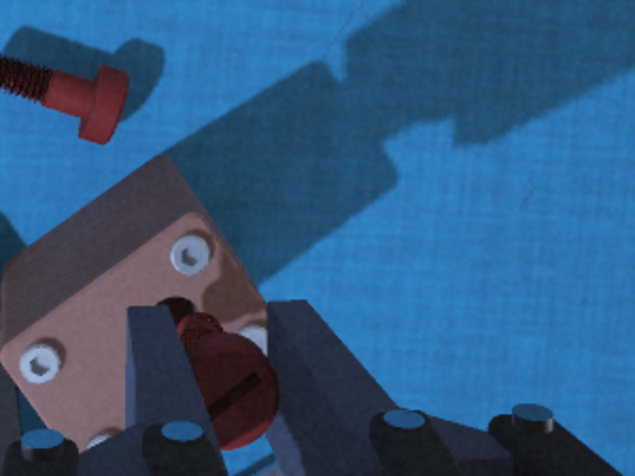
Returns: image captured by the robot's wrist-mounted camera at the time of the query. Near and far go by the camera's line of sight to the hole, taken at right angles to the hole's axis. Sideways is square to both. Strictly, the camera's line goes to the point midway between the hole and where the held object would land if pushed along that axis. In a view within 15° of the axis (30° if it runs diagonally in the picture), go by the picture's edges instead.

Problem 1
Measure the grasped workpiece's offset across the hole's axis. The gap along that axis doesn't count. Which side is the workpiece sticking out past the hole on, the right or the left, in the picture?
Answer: right

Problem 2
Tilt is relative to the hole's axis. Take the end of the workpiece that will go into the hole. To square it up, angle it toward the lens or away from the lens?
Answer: Toward the lens

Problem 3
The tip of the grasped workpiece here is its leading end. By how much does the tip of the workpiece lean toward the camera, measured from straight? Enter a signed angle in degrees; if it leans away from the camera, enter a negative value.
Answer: -2°

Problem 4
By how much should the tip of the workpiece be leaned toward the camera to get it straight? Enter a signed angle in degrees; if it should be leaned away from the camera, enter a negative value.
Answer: 2°
